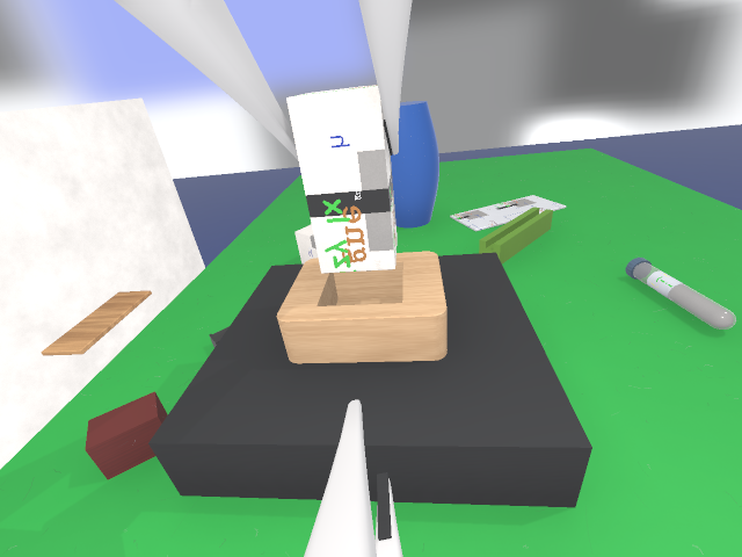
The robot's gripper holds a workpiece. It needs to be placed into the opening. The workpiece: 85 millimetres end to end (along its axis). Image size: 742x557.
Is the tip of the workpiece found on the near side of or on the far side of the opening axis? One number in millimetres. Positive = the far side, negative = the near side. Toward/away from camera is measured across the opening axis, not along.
9
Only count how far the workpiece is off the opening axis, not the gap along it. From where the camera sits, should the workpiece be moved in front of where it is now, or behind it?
in front
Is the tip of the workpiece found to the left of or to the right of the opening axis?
right
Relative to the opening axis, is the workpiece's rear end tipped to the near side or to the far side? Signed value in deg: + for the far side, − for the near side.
0
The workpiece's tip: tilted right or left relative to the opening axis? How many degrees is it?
0°
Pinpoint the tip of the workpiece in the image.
(362, 254)
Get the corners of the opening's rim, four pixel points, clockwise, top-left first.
(332, 266), (403, 261), (402, 302), (316, 306)
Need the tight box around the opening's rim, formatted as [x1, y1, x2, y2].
[316, 261, 403, 306]
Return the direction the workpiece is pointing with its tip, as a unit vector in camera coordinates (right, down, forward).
[0.11, 0.87, 0.47]
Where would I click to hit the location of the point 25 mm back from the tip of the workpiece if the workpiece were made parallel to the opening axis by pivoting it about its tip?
(356, 213)
